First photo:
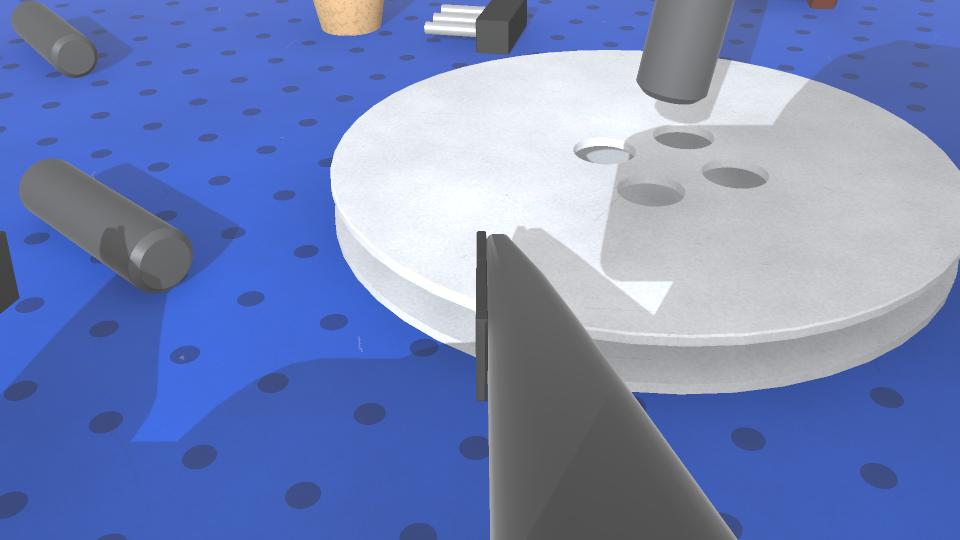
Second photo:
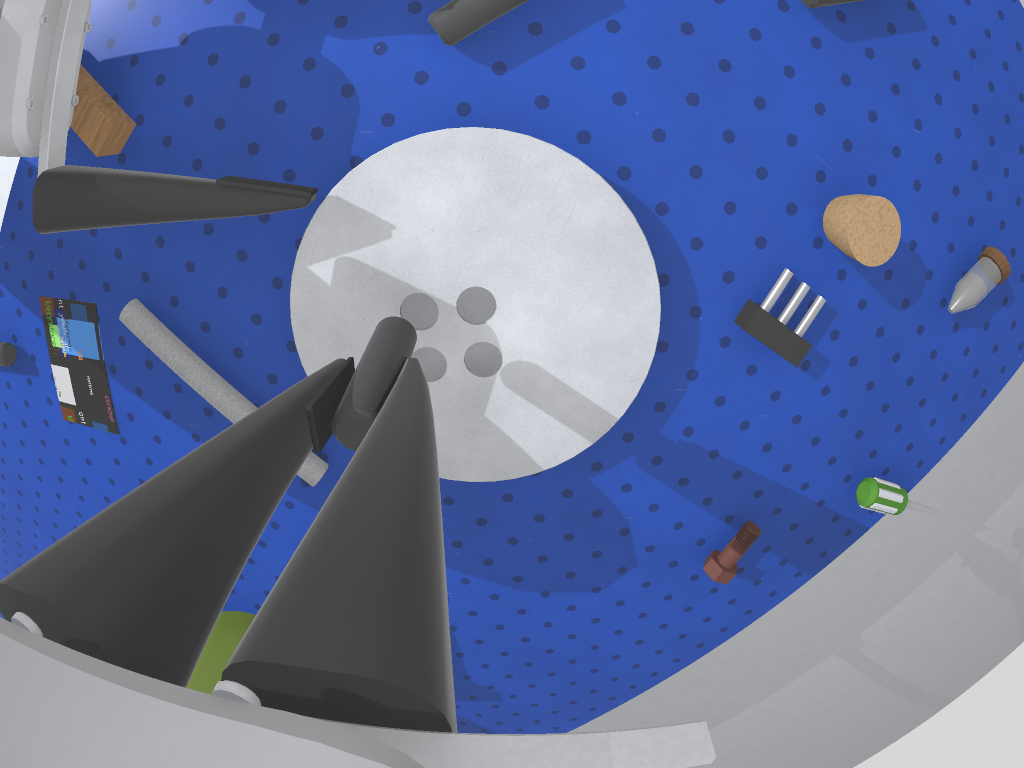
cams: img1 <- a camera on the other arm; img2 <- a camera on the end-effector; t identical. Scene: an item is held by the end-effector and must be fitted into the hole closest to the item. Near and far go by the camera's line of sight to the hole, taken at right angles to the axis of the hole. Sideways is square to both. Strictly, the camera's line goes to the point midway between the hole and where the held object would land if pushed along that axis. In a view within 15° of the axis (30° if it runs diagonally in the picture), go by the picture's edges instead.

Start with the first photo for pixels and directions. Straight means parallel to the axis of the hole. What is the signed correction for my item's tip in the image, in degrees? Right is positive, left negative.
8°

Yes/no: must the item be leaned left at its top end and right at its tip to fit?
yes

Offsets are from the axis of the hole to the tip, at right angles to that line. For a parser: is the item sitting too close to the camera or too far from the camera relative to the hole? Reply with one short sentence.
It is too close to the camera.

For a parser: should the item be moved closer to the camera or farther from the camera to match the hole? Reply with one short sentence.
It should be moved farther from the camera.

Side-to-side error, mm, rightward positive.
1.8 mm

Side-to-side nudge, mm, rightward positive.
-1.8 mm

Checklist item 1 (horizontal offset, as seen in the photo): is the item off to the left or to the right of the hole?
Right

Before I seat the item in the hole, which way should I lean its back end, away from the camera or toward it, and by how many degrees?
Toward the camera, by 4 degrees.

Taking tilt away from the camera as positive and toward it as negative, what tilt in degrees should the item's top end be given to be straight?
-4°
